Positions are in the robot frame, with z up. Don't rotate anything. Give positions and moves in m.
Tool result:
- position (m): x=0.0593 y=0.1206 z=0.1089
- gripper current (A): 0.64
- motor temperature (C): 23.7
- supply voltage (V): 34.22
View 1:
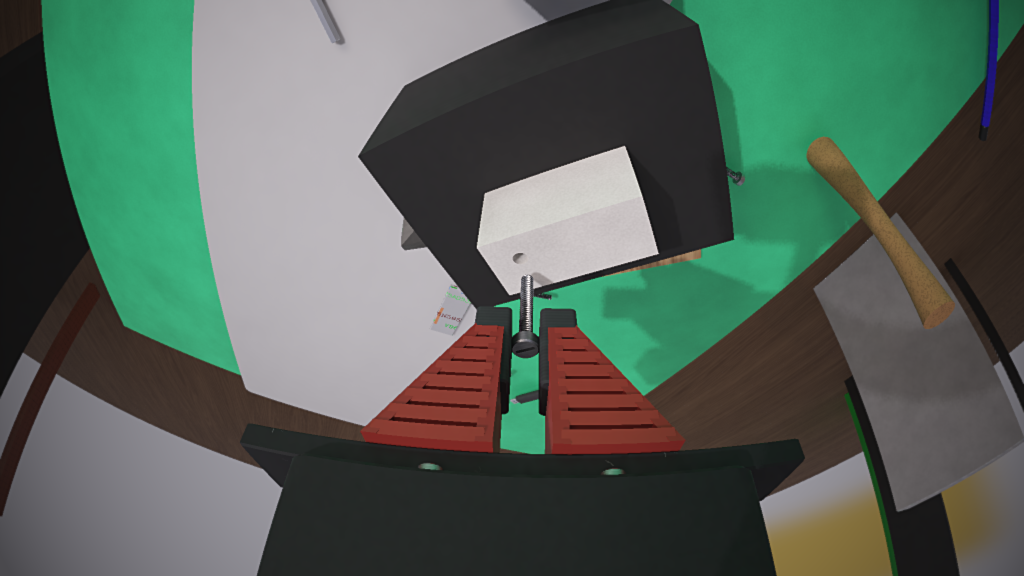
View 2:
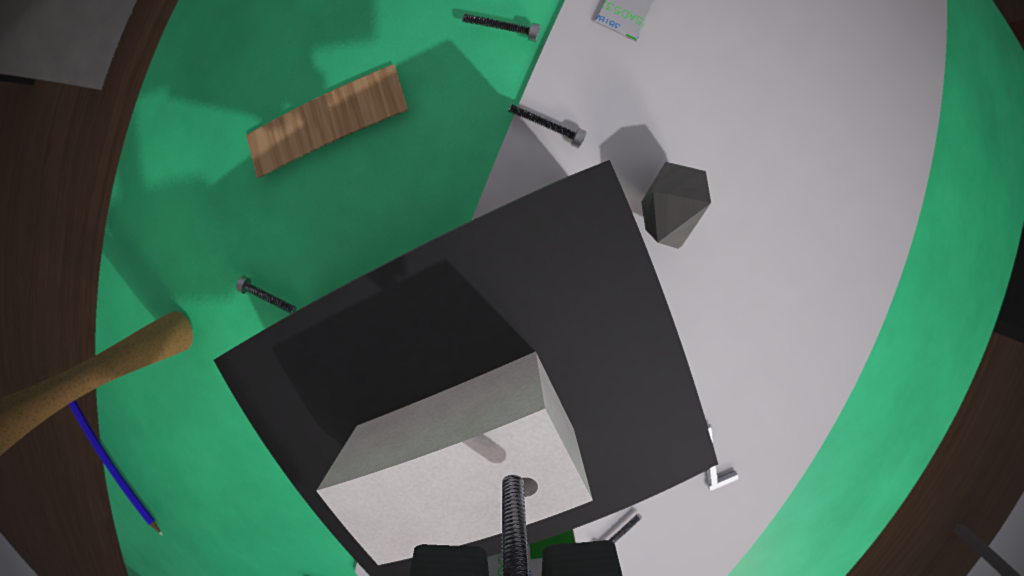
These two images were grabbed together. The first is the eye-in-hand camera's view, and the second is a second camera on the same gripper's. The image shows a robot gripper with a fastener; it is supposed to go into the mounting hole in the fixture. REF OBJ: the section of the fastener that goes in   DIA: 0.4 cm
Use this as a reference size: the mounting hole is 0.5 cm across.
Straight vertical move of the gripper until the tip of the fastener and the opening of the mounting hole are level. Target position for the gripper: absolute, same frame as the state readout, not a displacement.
x=0.0593 y=0.1206 z=0.1048
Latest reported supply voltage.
34.22 V
